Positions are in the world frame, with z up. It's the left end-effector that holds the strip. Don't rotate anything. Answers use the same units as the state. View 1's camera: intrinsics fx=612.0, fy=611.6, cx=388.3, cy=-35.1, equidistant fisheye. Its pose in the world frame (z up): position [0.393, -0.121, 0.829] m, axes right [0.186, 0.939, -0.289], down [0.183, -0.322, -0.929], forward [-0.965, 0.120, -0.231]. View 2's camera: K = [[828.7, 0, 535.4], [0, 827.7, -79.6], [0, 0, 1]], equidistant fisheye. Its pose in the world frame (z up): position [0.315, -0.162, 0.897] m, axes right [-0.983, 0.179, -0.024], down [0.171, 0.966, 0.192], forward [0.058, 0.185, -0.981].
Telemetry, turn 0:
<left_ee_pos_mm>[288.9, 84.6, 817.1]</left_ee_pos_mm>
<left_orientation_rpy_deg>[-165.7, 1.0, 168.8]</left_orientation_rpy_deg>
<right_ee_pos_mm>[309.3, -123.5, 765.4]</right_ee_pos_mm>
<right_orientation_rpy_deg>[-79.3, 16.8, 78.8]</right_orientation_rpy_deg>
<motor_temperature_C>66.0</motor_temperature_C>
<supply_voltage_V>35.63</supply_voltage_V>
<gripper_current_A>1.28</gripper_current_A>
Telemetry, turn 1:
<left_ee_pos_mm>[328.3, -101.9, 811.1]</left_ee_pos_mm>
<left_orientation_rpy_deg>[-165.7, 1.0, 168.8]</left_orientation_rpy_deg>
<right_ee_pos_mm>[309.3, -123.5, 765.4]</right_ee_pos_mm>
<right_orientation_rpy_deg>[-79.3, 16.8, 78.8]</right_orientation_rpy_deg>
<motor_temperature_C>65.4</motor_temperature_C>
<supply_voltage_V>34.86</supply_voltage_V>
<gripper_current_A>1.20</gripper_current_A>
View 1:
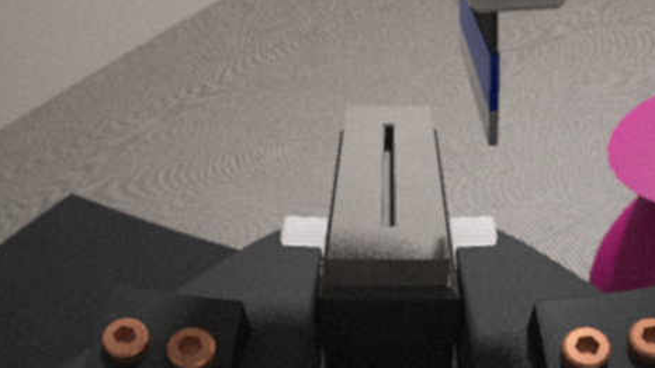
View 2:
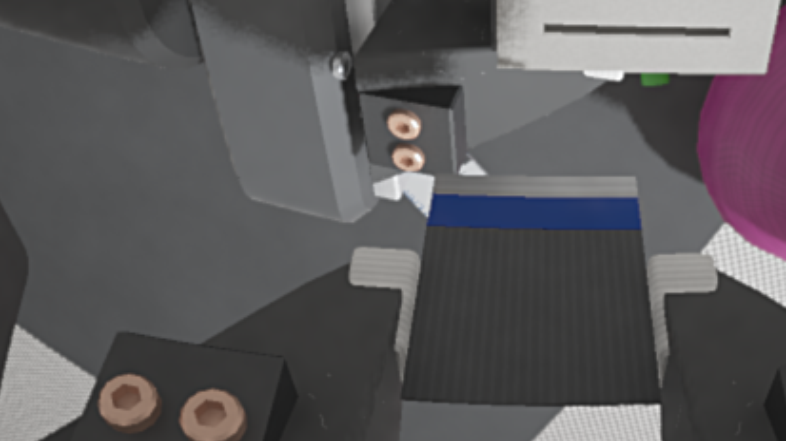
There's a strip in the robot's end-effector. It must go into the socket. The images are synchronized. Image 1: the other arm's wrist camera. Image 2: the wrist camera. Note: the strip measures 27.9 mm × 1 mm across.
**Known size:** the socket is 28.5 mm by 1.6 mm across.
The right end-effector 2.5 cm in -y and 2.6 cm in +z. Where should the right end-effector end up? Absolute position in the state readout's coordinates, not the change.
[309.3, -148.5, 791.4]

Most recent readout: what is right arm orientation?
[-79.3, 16.8, 78.8]

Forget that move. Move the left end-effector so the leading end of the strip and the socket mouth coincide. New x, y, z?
[310.6, -114.9, 794.0]
